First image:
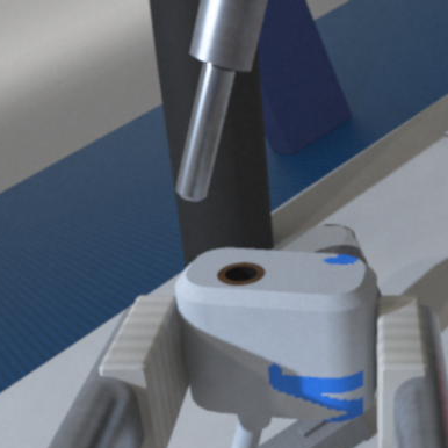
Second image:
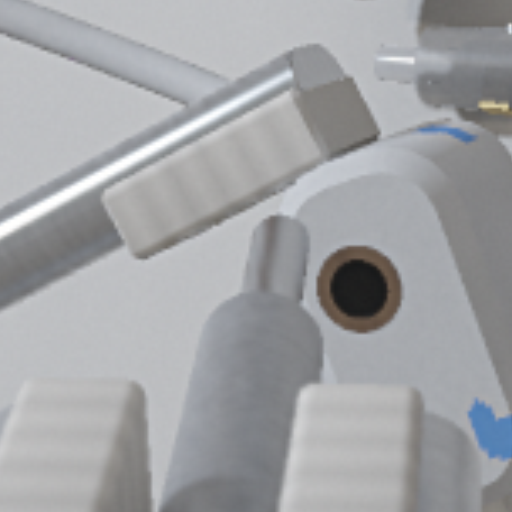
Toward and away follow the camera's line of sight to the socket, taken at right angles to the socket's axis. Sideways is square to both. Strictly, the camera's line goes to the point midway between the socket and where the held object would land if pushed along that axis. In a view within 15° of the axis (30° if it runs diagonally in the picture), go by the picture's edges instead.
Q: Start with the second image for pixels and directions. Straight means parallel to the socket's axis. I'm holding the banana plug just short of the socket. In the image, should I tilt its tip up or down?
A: Down
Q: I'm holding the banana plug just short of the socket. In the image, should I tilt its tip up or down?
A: Down
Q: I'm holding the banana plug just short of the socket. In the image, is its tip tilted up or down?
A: Up
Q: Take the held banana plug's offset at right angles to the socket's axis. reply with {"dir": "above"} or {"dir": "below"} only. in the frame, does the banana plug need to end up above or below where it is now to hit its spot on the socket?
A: {"dir": "below"}
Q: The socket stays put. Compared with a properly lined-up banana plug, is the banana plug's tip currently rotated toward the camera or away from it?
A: The tip is rotated 6.2° away from the camera.
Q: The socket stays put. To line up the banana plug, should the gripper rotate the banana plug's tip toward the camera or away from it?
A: Rotate the tip 6.2° toward the camera.
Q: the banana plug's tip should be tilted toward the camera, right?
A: yes
